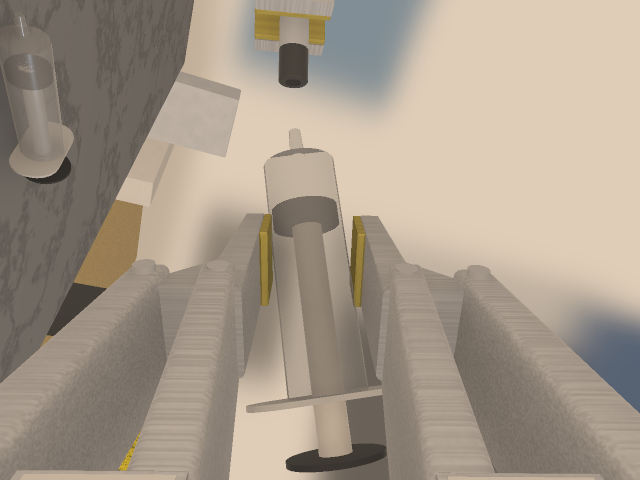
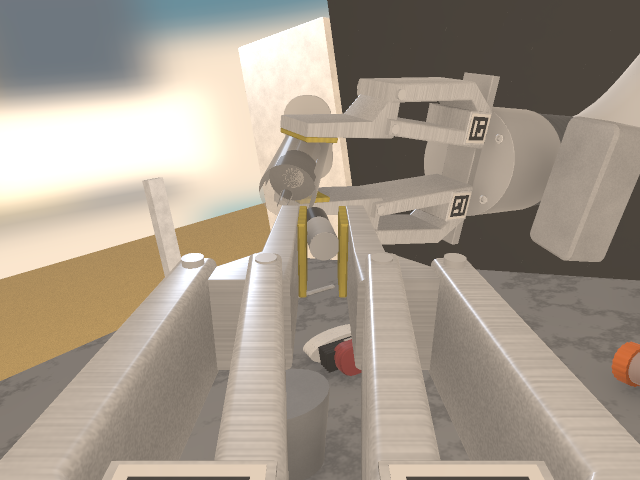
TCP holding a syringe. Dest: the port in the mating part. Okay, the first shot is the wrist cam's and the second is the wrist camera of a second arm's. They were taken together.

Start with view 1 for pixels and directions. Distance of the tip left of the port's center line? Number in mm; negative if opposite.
-0.8
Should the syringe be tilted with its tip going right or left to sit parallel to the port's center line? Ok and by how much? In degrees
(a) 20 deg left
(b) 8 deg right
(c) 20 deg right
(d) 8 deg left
b
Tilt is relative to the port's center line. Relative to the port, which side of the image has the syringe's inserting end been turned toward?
Left
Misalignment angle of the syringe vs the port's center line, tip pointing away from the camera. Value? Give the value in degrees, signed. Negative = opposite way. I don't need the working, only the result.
13
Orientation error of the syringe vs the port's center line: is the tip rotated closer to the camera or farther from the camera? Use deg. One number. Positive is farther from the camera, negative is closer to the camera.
13
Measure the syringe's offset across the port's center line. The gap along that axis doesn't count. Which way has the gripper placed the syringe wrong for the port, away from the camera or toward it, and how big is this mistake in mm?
Away from the camera, 10.1 mm.
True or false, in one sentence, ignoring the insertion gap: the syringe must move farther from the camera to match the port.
False, it must not move farther from the camera.
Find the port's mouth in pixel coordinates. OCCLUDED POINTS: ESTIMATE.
(293, 82)
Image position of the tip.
(294, 131)
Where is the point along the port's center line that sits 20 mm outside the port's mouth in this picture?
(291, 147)
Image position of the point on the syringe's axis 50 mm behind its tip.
(313, 281)
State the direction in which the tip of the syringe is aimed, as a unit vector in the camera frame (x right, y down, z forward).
[-0.13, -0.95, 0.28]
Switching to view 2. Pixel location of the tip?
(282, 205)
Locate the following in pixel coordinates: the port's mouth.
(314, 219)
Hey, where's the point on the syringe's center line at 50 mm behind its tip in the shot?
(300, 159)
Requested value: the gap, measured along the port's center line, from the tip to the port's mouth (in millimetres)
11.9 mm
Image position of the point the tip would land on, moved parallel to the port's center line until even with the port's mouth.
(284, 216)
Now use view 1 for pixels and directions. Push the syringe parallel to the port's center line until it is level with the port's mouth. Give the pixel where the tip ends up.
(295, 95)
